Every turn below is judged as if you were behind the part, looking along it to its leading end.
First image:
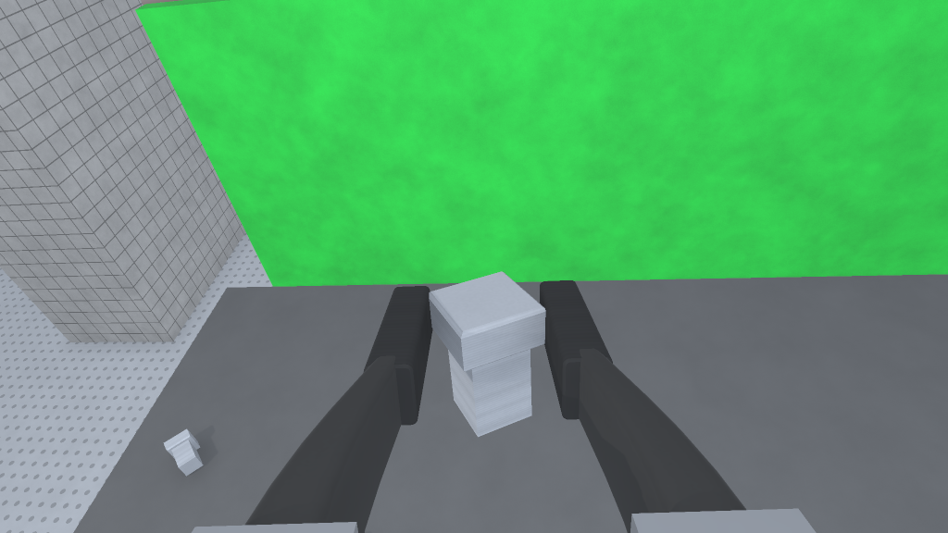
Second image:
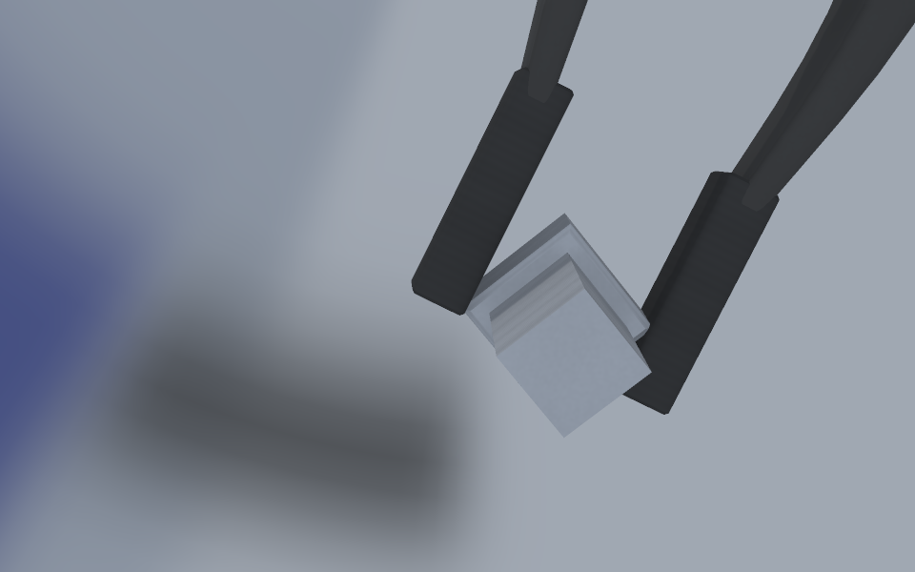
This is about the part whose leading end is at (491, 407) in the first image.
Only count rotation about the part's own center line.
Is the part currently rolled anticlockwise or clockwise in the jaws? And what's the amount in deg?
anticlockwise, 25°
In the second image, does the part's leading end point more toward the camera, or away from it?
toward
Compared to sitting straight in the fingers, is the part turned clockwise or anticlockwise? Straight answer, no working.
anticlockwise
